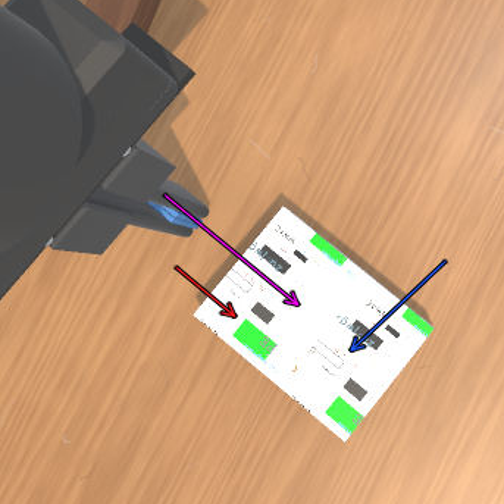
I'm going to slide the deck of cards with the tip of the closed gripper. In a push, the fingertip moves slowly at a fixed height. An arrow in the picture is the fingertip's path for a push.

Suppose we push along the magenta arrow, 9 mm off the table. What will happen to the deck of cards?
It slides along with almost no turn.
